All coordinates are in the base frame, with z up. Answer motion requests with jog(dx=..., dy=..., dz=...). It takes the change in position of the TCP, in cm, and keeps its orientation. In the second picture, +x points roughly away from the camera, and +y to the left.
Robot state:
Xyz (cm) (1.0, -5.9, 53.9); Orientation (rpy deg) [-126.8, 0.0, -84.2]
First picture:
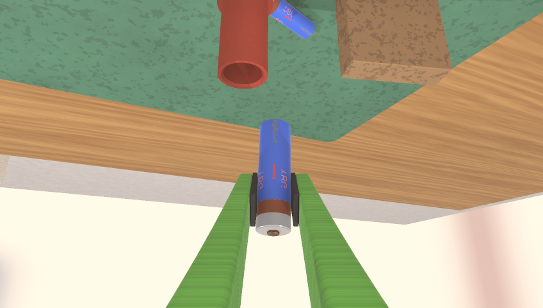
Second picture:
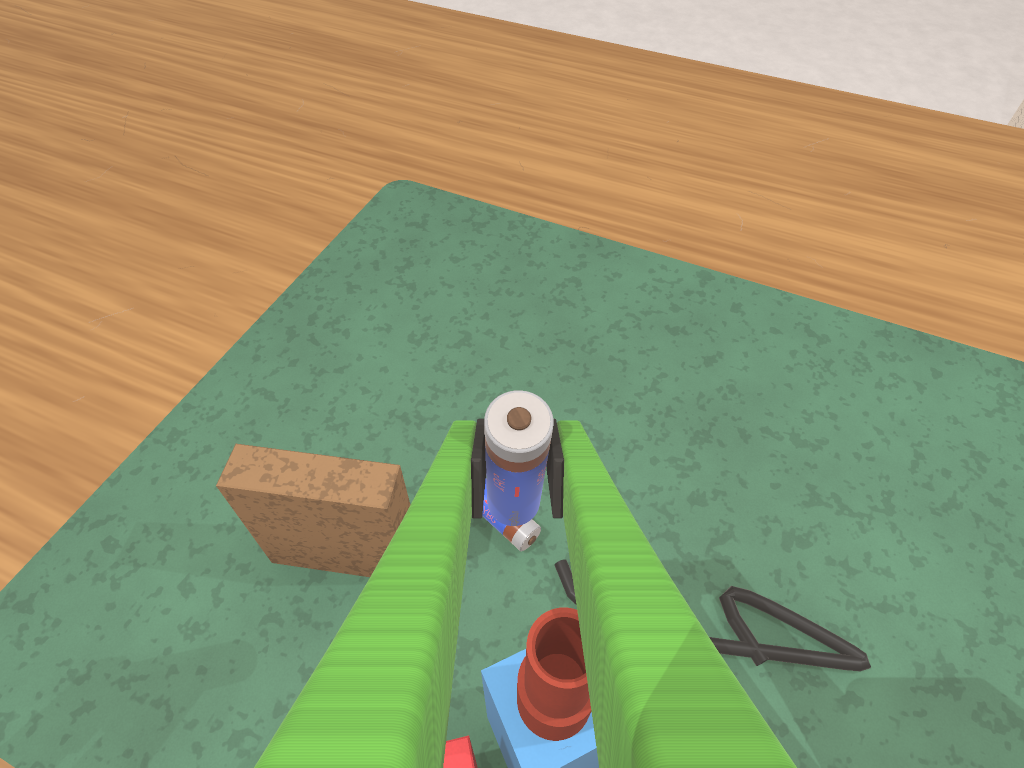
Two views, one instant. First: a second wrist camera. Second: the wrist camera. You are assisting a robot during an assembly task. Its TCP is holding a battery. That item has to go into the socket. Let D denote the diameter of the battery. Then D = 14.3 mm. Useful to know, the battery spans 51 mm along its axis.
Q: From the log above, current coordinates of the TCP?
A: (1.0, -5.9, 53.9)
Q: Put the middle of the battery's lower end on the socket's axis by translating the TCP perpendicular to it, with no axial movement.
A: jog(dx=-3.6, dy=-1.6, dz=0.0)
